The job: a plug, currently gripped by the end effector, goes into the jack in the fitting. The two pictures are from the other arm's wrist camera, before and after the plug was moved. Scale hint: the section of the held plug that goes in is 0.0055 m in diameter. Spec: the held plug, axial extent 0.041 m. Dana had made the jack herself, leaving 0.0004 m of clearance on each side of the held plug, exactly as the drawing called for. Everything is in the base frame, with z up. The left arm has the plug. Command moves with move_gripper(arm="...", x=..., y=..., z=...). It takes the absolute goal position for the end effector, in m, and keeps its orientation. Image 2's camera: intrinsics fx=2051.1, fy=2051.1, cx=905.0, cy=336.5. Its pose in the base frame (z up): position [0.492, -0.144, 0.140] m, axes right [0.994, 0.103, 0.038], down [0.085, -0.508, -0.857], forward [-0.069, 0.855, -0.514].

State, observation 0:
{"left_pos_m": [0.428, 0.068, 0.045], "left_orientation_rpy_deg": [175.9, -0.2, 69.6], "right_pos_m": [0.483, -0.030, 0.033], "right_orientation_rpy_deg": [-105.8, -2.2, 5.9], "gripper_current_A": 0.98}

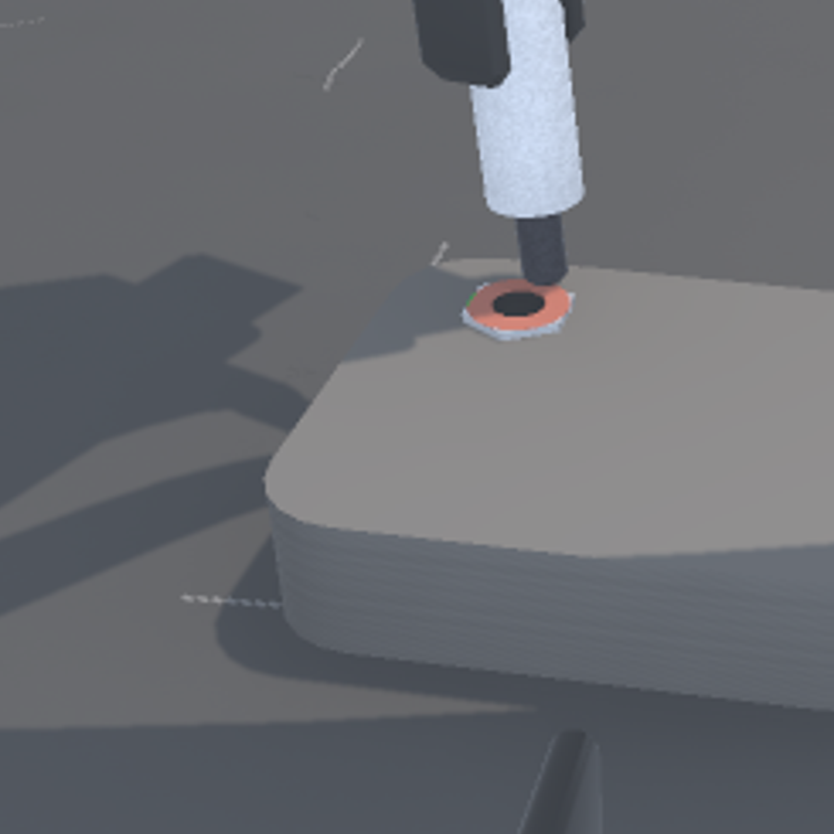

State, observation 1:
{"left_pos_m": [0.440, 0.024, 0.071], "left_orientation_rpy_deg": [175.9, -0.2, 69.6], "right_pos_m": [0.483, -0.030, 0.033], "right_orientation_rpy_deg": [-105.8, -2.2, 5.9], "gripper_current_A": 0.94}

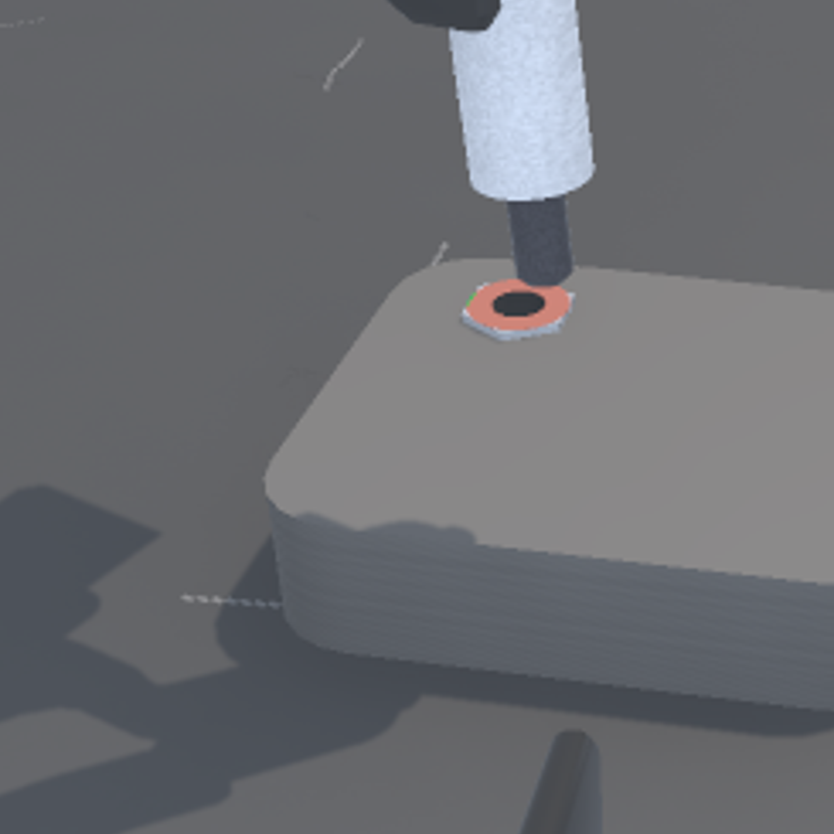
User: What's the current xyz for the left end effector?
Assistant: [0.440, 0.024, 0.071]
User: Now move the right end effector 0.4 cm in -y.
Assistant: move_gripper(arm="right", x=0.483, y=-0.034, z=0.033)
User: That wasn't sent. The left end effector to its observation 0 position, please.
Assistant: move_gripper(arm="left", x=0.428, y=0.068, z=0.045)
